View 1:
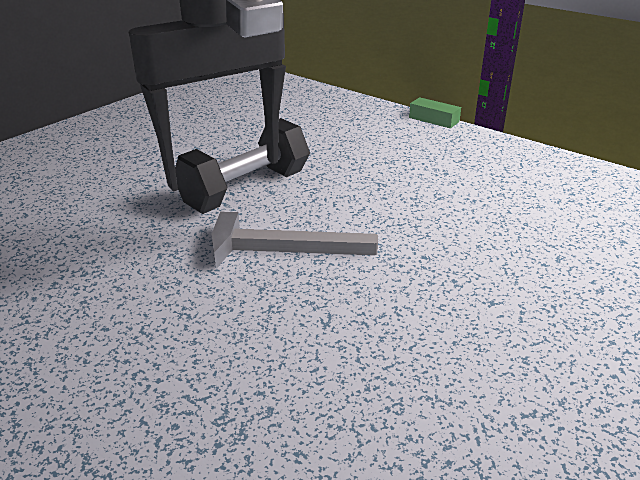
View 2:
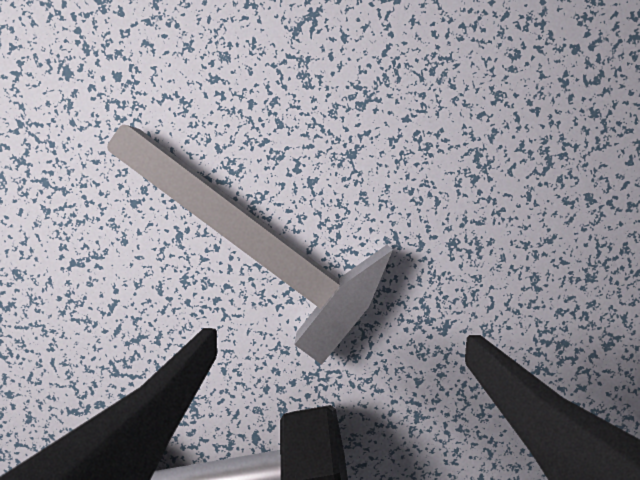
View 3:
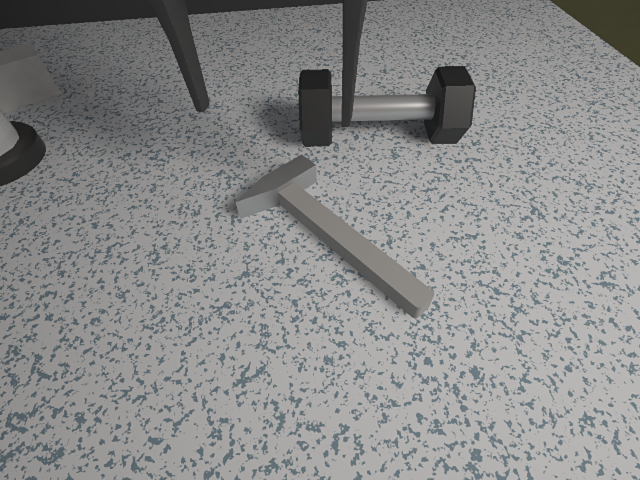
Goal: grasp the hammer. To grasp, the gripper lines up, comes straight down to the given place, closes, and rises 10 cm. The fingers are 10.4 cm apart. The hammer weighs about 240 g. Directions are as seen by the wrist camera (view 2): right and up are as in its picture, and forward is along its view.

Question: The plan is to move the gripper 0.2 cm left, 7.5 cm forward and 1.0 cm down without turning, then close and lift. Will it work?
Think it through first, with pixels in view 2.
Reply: Open fingertips: [245, 325] and [415, 330]
Their height above the table: 1.4 cm
Way in: clear.
The fingers overlap it by 0.7 cm from their tips.
Width at the pads: 3.2 cm
Once gripped, the pads press on it head-on.
Weight: about 240 g
Center of mass: [327, 298], 1.8 cm horizontally from the middle of where it's gripped
The pads can hold that.
Answer: Yes.
